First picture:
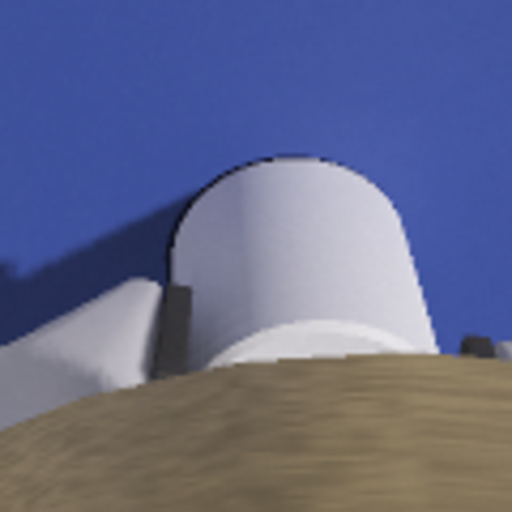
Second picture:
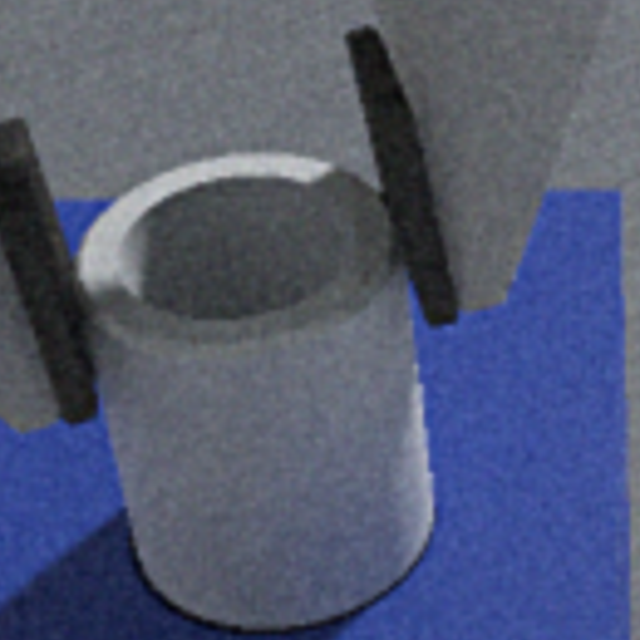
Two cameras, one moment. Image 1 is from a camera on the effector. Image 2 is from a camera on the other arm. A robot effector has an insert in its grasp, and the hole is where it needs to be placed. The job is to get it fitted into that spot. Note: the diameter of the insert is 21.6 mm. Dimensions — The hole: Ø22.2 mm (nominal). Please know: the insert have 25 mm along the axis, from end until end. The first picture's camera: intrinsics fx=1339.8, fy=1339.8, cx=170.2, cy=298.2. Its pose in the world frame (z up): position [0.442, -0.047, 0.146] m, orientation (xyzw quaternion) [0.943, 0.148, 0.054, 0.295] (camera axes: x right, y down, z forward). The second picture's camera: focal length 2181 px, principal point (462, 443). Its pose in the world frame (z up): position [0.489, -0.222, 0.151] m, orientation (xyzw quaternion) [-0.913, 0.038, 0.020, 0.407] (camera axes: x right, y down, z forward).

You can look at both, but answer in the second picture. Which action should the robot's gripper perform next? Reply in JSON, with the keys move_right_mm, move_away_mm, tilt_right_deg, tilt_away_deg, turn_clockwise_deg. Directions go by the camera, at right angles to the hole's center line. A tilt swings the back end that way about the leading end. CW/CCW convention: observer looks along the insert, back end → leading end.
{"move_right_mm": -0.3, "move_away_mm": -0.2, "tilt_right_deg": 0, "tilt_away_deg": 0, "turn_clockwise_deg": 0}
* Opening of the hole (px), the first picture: (285, 261)
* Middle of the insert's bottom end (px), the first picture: (288, 261)
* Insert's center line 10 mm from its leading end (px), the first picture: (298, 325)
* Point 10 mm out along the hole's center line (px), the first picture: (295, 325)
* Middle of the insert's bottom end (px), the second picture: (284, 518)
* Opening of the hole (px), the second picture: (281, 522)
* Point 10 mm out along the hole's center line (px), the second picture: (263, 419)
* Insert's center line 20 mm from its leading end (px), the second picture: (246, 302)
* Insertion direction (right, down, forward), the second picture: [0.07, 0.74, 0.67]
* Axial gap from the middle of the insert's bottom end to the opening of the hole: 0 mm
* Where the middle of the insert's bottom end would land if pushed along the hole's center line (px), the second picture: (285, 520)
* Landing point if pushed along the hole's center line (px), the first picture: (288, 260)
